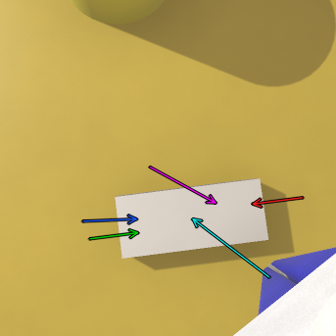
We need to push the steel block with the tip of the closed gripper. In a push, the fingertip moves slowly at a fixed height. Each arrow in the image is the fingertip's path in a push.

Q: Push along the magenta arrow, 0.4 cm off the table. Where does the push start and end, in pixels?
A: From (149, 167) to (215, 202)

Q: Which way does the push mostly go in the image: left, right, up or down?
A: right

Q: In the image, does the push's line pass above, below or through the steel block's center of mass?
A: Above it

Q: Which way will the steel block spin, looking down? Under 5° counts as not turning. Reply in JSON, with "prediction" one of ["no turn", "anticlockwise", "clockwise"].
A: {"prediction": "clockwise"}
